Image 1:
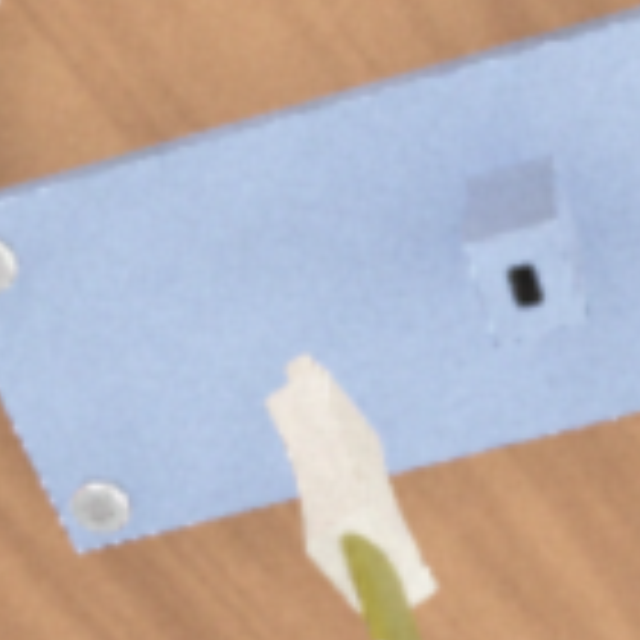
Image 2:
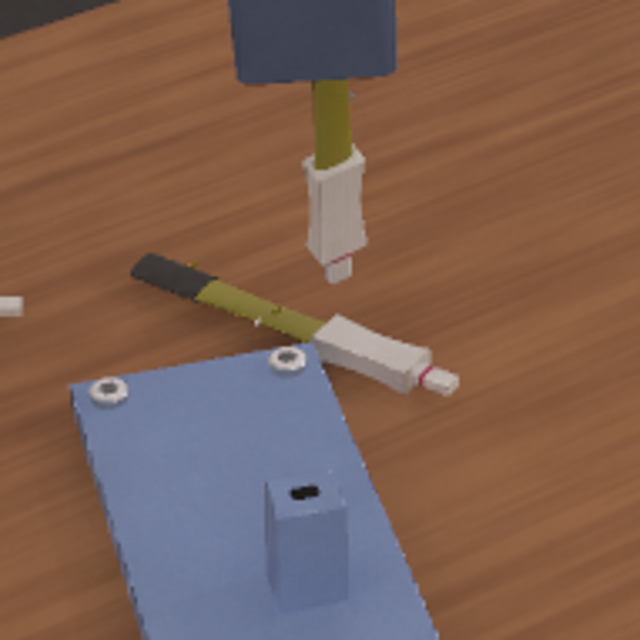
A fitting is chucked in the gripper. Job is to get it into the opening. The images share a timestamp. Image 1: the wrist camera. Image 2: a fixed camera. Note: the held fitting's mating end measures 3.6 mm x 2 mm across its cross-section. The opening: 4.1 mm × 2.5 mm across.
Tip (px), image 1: (308, 376)
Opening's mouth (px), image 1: (525, 286)
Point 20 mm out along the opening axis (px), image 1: (525, 392)
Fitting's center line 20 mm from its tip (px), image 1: (357, 521)
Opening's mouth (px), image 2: (304, 492)
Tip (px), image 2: (338, 275)
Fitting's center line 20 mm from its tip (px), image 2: (334, 184)
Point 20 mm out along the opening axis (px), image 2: (301, 380)
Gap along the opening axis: 27 mm
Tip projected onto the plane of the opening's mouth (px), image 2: (341, 425)
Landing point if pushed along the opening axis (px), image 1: (345, 234)

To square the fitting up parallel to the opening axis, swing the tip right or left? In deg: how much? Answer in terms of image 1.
15° right

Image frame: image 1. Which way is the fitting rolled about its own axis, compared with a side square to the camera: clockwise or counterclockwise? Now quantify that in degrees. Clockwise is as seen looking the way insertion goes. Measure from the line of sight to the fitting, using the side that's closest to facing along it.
Unclear from this view: somewhere between 5° clockwise and 24° counterclockwise. I'd look again from closer, or from another side.

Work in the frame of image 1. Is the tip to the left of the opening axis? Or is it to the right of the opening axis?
Left

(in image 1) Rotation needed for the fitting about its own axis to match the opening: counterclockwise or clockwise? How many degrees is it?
Can't tell exactly from this view: probably between 37° clockwise and 8° clockwise. I'd look again from closer, or from another side.

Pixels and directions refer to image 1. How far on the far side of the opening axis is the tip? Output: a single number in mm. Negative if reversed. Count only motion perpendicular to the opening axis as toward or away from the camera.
-3

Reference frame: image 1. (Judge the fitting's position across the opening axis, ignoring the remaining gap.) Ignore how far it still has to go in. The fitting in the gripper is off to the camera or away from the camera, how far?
To the camera, 3 mm.

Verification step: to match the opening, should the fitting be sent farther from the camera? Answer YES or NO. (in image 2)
NO

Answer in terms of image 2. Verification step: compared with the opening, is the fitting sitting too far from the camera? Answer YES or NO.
YES
